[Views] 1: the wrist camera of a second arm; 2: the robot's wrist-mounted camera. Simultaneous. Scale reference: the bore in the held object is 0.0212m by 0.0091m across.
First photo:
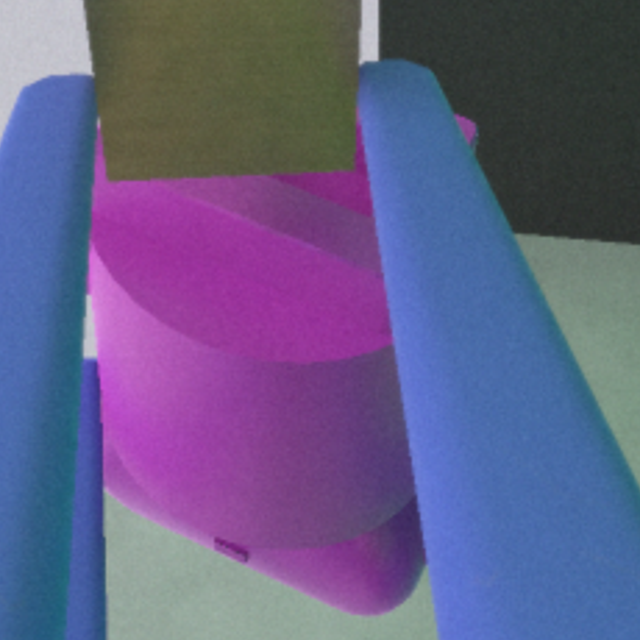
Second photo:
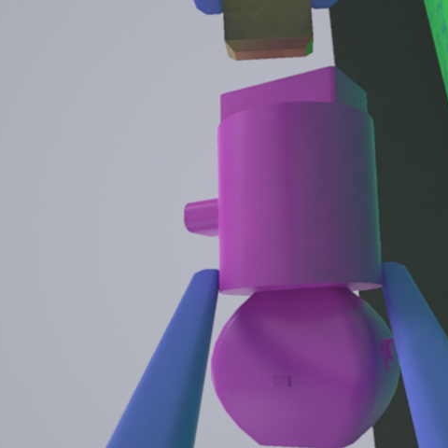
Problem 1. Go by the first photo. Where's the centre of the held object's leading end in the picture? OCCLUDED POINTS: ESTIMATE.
(283, 137)

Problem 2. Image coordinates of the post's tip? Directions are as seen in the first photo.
(229, 149)

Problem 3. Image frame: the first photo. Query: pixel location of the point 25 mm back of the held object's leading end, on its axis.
(277, 283)

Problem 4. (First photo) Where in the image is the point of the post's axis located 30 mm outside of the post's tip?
(237, 329)

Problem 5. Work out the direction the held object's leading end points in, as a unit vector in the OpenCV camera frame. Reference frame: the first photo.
[0.01, -0.65, -0.76]

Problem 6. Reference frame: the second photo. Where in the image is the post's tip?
(270, 54)

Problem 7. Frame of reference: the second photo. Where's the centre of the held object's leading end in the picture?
(293, 93)

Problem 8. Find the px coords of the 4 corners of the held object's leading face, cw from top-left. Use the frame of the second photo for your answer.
(217, 94), (334, 64), (367, 92), (260, 117)

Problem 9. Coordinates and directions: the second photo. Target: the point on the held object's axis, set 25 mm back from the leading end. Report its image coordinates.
(297, 192)

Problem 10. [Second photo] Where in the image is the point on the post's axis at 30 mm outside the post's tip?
(277, 176)

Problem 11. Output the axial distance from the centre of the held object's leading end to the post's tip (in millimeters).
7.4

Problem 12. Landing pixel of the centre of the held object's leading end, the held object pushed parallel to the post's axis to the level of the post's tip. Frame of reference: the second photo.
(291, 65)

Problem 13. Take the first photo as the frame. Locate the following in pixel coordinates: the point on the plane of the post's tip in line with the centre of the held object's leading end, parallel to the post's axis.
(282, 87)

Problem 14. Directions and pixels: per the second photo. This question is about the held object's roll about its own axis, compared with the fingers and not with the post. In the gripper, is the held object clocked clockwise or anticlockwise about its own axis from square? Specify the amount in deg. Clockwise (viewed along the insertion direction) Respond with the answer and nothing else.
29 degrees anticlockwise

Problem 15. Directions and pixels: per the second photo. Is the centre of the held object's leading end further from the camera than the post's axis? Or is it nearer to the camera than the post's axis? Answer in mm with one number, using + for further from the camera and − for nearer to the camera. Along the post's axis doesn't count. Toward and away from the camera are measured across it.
+6.5

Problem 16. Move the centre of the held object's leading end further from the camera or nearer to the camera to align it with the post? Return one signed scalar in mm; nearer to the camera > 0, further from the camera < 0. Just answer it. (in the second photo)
+6.5

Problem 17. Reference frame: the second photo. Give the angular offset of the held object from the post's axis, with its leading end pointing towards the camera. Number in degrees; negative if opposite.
0

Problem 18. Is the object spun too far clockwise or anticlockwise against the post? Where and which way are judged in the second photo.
anticlockwise

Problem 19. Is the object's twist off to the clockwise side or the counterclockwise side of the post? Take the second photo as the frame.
counterclockwise

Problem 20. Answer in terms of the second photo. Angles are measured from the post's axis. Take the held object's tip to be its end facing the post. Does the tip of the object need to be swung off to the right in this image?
No.

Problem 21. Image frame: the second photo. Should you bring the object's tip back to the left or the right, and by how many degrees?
The left, 2°
